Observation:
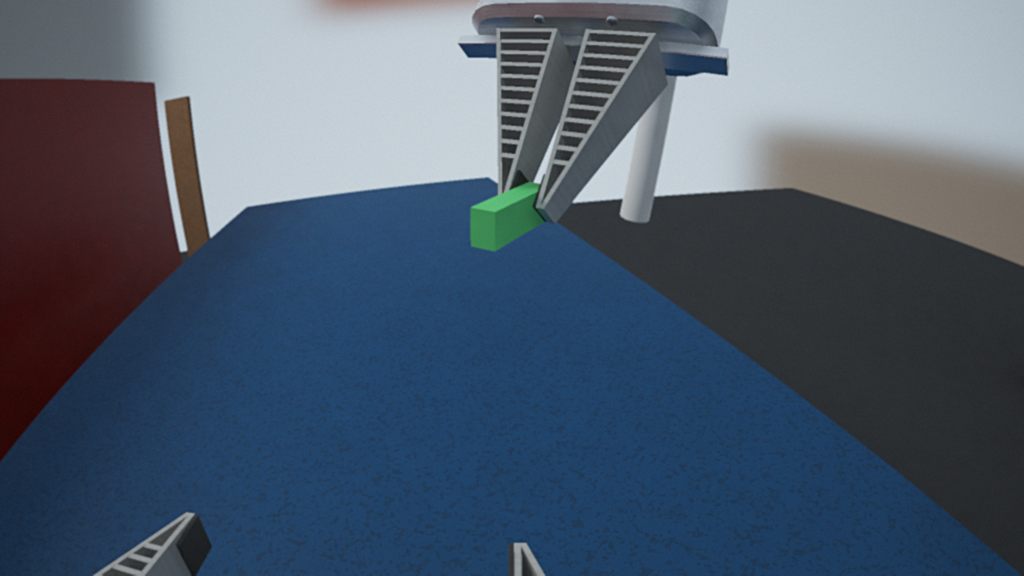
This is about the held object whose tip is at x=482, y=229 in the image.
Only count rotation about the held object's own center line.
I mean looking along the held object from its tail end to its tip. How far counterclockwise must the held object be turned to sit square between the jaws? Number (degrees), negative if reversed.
0

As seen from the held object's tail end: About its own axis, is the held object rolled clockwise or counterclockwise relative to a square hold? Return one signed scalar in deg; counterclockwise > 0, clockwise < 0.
0
